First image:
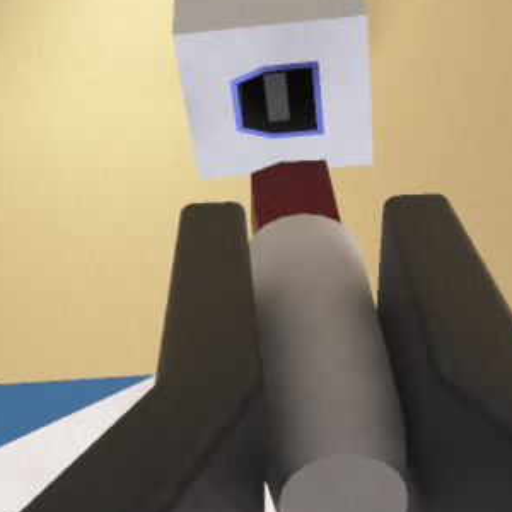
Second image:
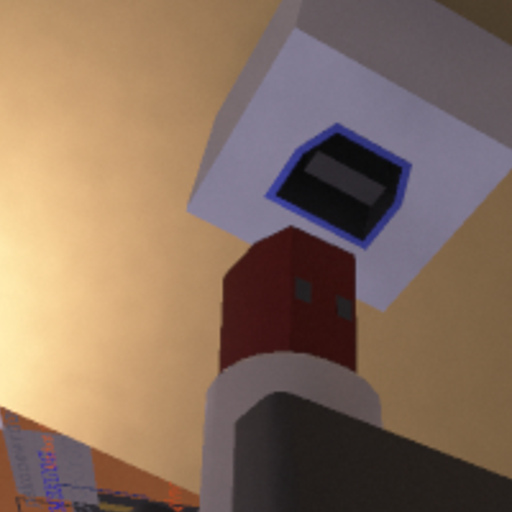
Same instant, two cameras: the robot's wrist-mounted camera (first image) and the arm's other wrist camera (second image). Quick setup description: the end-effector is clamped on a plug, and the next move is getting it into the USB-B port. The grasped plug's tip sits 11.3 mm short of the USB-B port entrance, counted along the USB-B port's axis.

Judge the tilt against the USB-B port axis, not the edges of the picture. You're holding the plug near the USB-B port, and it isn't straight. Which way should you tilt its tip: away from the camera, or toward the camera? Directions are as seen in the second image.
away
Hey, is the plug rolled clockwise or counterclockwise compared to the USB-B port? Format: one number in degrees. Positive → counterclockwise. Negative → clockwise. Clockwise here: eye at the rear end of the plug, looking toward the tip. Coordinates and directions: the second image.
-6
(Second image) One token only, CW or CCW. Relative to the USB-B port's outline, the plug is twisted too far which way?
CW
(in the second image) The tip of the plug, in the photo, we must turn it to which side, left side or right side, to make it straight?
right
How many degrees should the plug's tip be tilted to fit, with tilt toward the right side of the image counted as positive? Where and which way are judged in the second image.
9°
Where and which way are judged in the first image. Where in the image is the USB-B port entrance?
(277, 102)
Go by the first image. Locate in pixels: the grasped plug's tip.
(287, 194)
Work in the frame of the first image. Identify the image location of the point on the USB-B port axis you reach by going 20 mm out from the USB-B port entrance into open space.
(285, 241)
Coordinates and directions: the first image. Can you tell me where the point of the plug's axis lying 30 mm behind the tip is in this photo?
(325, 409)
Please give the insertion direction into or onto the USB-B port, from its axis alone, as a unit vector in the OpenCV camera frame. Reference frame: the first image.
[0.04, -0.67, 0.74]
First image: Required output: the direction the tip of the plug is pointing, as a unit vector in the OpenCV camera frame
[0.01, -0.51, 0.86]
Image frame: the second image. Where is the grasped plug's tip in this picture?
(294, 265)
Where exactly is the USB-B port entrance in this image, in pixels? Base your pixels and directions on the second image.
(343, 185)
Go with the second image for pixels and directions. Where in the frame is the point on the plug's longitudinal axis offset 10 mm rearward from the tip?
(293, 375)
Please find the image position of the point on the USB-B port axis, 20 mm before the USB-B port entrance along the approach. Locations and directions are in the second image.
(310, 359)
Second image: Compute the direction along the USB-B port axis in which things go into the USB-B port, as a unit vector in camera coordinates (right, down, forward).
[0.21, -0.78, 0.59]
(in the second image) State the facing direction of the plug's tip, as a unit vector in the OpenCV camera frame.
[0.06, -0.87, 0.48]
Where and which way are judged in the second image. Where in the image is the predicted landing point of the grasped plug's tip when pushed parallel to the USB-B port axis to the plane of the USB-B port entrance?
(314, 174)
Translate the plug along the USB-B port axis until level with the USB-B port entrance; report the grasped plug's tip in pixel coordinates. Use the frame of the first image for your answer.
(282, 120)
